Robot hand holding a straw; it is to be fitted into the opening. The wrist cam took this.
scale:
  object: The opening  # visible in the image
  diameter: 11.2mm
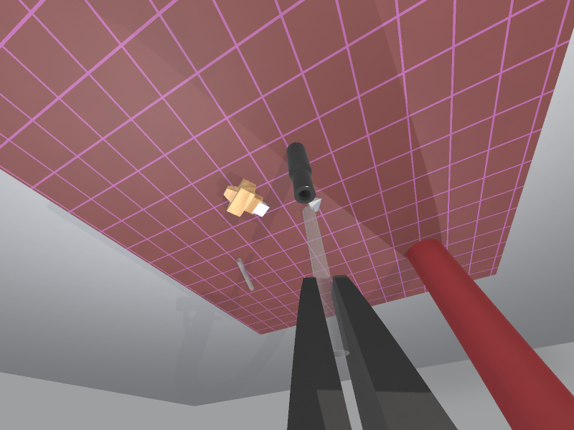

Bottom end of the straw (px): [308, 210]
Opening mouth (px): [305, 195]
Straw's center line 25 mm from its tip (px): [313, 233]
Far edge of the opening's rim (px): [306, 200]
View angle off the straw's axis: 39°
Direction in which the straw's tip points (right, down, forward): [-0.05, -0.63, 0.77]
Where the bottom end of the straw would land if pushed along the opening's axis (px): [305, 196]
